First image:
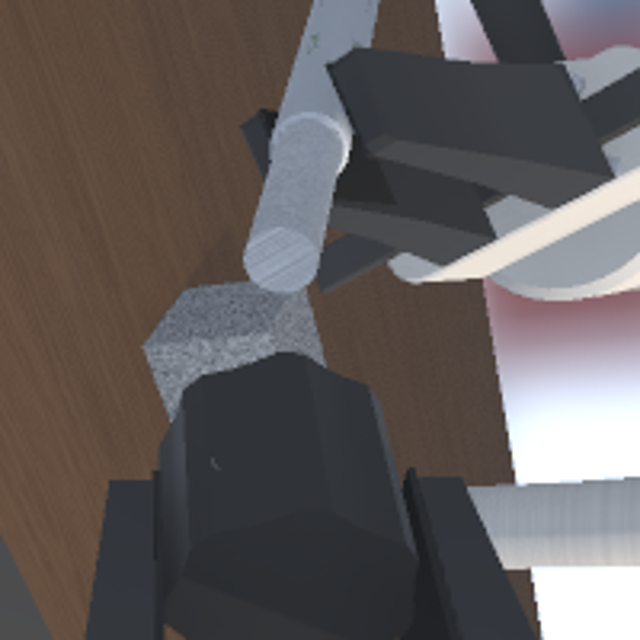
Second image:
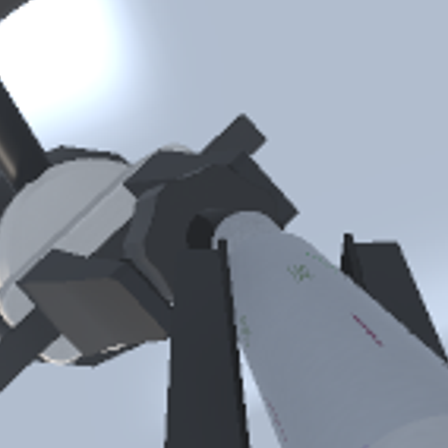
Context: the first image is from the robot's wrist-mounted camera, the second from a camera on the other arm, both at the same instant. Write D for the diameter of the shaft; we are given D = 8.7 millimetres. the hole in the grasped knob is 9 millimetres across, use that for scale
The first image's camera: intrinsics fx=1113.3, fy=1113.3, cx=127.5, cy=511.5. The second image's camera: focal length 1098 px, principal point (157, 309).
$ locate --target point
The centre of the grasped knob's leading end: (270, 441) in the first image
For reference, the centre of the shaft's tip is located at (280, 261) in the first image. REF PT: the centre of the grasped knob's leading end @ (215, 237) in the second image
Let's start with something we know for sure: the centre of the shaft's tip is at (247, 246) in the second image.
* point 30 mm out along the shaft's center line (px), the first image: (239, 424)
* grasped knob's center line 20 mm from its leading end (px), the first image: (291, 598)
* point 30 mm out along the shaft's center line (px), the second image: (228, 219)
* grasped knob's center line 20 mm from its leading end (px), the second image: (188, 241)
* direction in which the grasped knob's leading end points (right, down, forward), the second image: [0.18, 0.04, -0.98]
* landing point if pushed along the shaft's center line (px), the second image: (232, 269)
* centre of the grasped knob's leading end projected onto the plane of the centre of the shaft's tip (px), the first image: (308, 271)
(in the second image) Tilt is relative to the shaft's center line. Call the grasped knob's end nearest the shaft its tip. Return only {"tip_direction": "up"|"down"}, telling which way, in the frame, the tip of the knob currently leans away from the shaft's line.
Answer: {"tip_direction": "up"}
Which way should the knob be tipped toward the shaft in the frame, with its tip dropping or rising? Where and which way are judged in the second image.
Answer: dropping
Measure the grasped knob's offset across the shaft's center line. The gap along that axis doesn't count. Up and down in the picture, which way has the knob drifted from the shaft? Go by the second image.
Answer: Down
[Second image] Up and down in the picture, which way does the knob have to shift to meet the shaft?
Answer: Up
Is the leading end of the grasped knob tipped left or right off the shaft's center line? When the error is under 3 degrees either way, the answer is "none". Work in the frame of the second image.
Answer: right
